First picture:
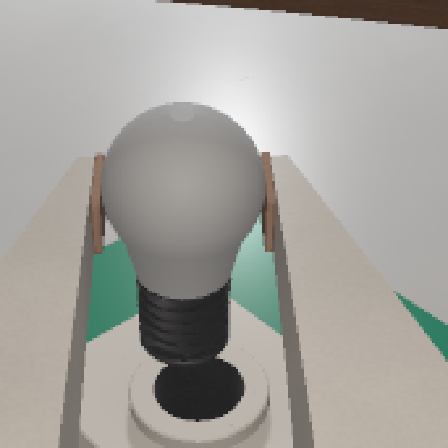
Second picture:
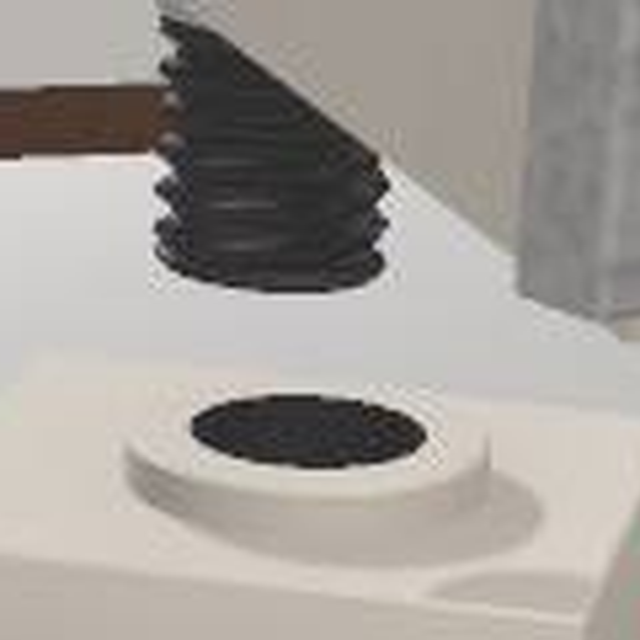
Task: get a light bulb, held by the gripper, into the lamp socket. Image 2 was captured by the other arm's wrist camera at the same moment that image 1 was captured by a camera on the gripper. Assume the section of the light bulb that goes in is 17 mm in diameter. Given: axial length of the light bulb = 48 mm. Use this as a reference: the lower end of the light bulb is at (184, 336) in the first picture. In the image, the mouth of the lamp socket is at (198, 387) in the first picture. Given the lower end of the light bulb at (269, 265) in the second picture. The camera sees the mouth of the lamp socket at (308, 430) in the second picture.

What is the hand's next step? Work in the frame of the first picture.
Tilt the light bulb's upper end 2.0° left, pivoting on its leading end. Shift the light bulb 2.3 mm right and 1.9 mm closer to the camera. Then slide it straight in.
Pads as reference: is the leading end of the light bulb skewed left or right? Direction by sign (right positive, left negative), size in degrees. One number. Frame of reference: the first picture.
0.0
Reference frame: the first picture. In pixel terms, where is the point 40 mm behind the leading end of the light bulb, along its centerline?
(182, 157)
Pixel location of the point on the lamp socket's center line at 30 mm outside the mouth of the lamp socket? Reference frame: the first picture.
(193, 268)
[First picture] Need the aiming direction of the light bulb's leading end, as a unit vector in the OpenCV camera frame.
[0.01, 0.84, 0.54]
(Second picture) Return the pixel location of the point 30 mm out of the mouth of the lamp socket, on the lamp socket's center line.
(316, 1)
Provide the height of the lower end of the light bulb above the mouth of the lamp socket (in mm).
11.9 mm
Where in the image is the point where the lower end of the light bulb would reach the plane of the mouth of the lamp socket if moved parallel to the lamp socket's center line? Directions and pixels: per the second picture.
(267, 428)
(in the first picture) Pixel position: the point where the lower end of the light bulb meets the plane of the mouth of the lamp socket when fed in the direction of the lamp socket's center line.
(186, 380)
